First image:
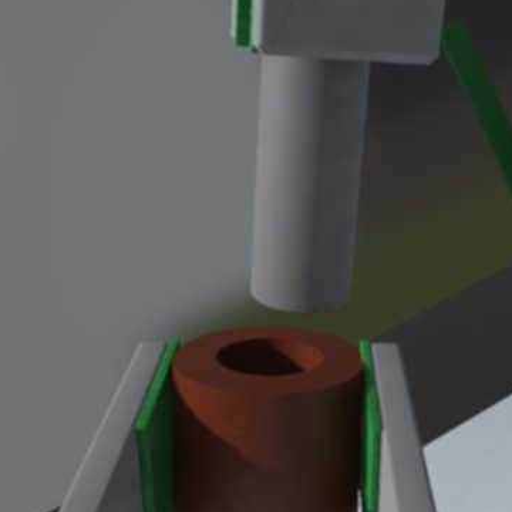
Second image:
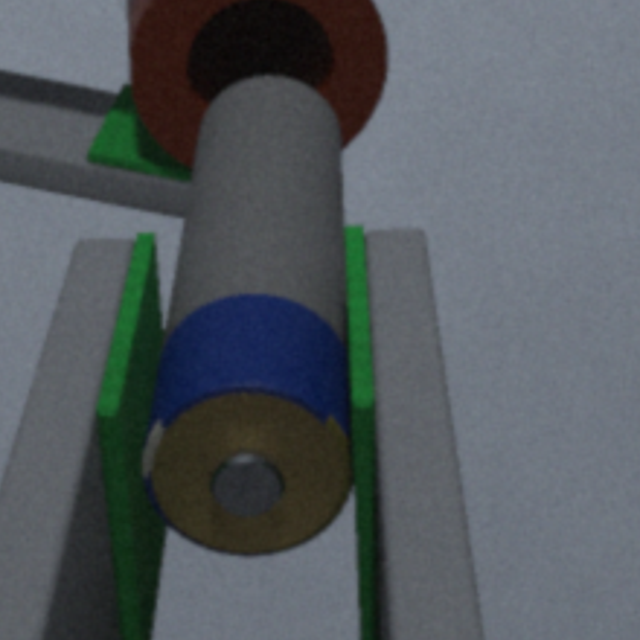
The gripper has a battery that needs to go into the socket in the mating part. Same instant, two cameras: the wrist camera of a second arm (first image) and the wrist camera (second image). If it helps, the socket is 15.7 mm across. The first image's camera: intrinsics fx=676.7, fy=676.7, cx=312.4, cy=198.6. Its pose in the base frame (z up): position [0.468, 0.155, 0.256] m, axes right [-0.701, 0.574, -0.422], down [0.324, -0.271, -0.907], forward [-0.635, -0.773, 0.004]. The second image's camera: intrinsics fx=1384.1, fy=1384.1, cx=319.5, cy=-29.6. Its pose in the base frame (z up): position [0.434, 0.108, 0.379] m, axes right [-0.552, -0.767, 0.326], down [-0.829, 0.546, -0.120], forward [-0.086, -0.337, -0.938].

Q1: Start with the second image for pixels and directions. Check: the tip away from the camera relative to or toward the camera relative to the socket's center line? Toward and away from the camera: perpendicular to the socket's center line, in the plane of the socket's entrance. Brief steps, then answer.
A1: The second image: tip at (270, 139), socket at (260, 66)
The first image: tip at (299, 294), socket at (269, 355)
Let g be the gap along the axis, d the offset away from the second image's camera, and s the offset to the right in the second image
s ≈ -1.0 mm
In the second image it looks 7.4 mm out along the axis: 0.4 g + 0.92 d + 0.01 s = 7.4
In the first image it looks 8.7 mm out along the axis: 0.94 g + 0.12 d + 0.32 s = 8.7
Solving: g = 9.1 mm, d = 4.1 mm
Answer: Away
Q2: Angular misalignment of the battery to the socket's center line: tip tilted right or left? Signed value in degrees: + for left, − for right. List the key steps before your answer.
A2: Tip at (270, 139)
50 mm back along its center line: (247, 475)
If it were straight, that would be at (352, 462)
The difference has a component of 104.9 px left
At about 15.0 px/mm, that's 104.9 / 15.0 = 7.0 mm
Its rear end leans asin(7.0 / 50) = 8° that way, so its tip points right
Answer: -8
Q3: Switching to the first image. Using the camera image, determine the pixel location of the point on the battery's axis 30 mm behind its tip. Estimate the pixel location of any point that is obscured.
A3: (314, 87)
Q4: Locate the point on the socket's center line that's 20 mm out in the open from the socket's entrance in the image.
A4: (272, 220)
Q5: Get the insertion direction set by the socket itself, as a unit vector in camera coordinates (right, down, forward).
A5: [-0.03, 0.99, 0.12]
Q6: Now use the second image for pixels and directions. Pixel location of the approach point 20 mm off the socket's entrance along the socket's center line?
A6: (283, 149)
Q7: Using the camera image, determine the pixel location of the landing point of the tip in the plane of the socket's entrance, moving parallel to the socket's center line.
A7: (260, 102)
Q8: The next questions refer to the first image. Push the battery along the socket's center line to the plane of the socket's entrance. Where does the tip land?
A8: (298, 354)
